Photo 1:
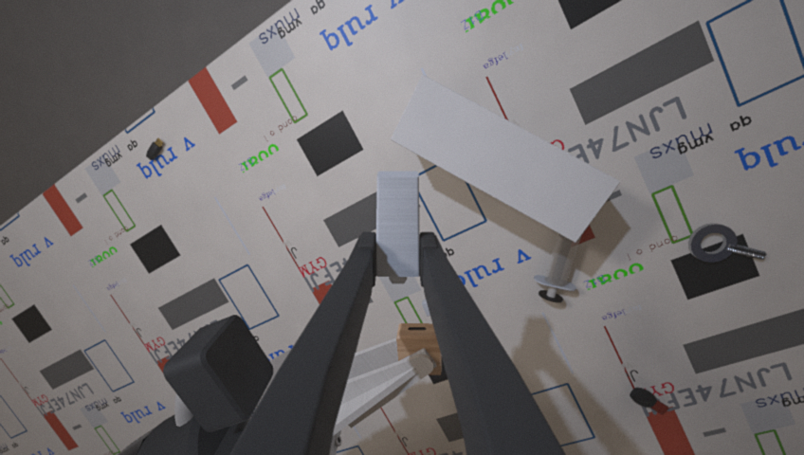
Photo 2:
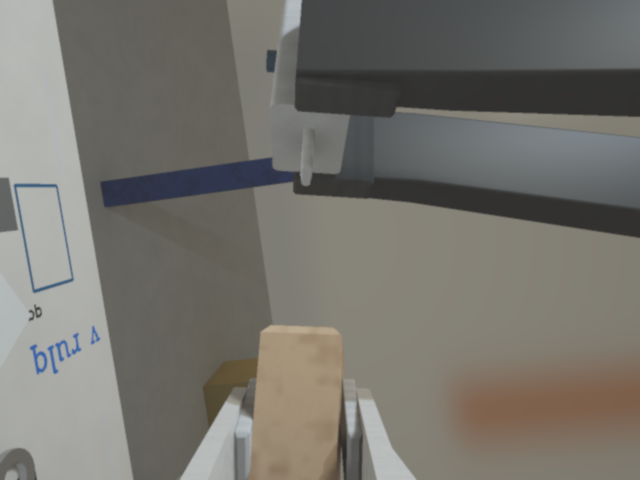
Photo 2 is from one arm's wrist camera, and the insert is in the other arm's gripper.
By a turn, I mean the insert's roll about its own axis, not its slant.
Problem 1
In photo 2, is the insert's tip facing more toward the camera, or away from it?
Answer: toward
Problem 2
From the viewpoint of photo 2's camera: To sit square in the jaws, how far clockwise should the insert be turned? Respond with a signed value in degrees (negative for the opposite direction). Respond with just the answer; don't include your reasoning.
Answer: 0
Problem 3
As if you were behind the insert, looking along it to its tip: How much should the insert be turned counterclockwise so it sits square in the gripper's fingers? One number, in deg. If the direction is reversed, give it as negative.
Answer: 0
